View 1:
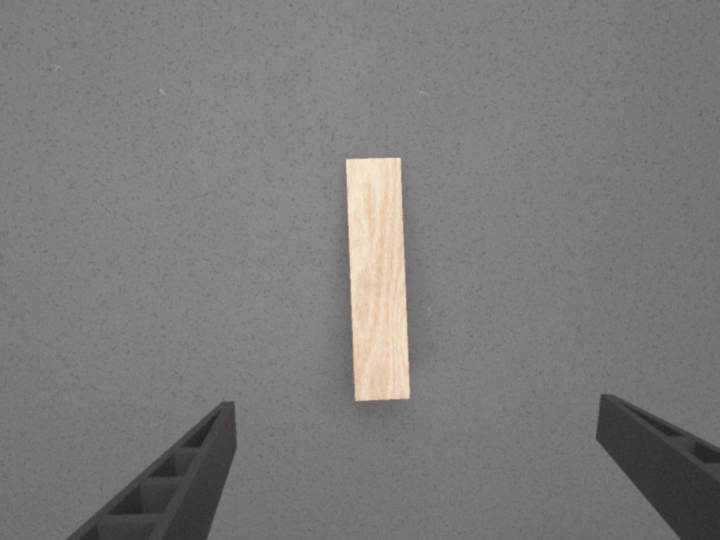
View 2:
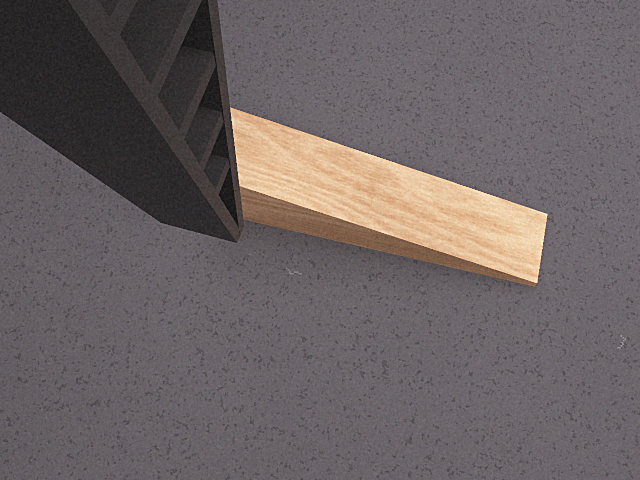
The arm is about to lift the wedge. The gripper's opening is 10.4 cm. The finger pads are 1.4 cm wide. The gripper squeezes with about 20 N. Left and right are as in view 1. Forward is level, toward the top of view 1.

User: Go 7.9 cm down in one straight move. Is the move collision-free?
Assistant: Yes
